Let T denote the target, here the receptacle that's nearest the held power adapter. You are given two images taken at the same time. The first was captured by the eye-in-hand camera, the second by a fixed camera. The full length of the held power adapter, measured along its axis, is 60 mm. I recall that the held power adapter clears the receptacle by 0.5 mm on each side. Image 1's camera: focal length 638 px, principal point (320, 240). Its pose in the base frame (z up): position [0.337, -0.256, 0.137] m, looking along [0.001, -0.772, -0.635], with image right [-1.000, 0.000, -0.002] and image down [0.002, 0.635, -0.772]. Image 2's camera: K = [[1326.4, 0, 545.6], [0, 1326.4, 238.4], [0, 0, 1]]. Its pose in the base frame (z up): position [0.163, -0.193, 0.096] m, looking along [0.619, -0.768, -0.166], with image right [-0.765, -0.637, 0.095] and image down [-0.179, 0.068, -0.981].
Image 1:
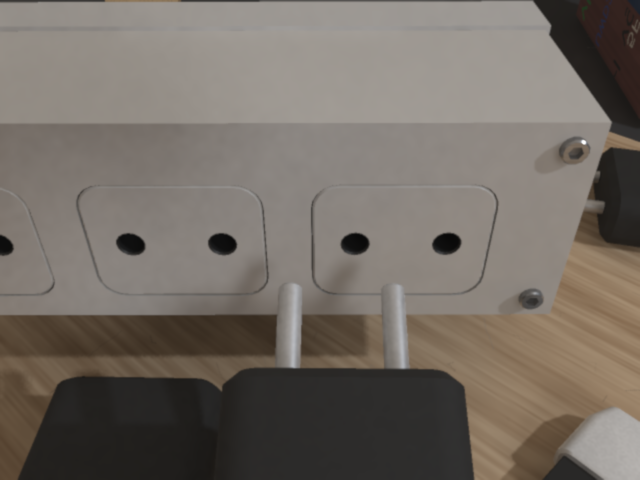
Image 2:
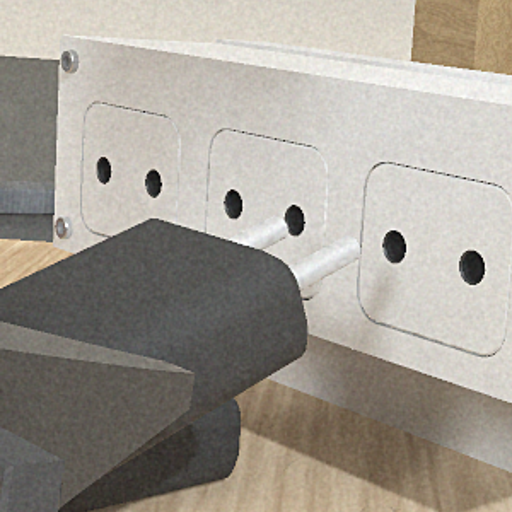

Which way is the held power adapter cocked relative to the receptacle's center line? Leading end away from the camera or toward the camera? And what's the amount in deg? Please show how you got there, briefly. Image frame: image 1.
If it were straight, the held power adapter would be seen about 44° from end-on
It's seen about 64° from end-on
Its rear end leans 64 - 44 = 20° away from the camera, so its leading end points toward the camera
Answer: 20° toward
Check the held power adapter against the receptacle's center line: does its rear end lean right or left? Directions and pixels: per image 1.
Left
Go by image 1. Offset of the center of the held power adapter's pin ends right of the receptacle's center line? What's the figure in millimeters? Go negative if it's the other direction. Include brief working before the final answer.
Leading end at (341, 286), receptacle at (400, 244)
Gap along the axis ≈ 15.4 mm
Pushed straight in, it lands at (339, 234)
Its miss has a component of 60.3 px left
Scale that way ≈ 4.87 px/mm
Offset = 60.3 / 4.87 = 12.4 mm
Answer: -12.4
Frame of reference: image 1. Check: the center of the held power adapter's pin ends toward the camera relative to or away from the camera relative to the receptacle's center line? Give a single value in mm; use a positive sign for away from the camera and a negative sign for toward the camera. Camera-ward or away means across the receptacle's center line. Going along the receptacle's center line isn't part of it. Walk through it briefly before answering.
Image 1: leading end at (341, 286), receptacle at (400, 244)
Image 2: leading end at (316, 236), receptacle at (432, 256)
Let g be the gap along the axis, d the offset away from image 1's camera, and s the offset to the right in image 1
s ≈ -12.4 mm
In image 1 it looks 6.2 mm out along the axis: 0.65 g + 0.76 d + 0.05 s = 6.2
In image 2 it looks -5.8 mm across the axis (down is positive): 0.99 d + 0.15 s = -5.8
Solving: g = 15.1 mm, d = -4.0 mm
Answer: -4.0
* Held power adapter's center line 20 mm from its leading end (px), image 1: (342, 392)
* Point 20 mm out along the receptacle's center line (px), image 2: (345, 266)
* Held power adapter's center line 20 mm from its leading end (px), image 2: (223, 285)
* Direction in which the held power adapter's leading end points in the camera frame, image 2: [0.64, -0.40, 0.66]
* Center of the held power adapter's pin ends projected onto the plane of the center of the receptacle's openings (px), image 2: (382, 230)
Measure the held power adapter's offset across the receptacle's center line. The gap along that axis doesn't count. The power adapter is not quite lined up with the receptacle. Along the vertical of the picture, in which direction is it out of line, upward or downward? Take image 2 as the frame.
Upward
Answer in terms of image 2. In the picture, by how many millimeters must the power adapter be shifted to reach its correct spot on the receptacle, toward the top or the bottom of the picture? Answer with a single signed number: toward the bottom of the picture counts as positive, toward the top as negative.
+5.6 mm
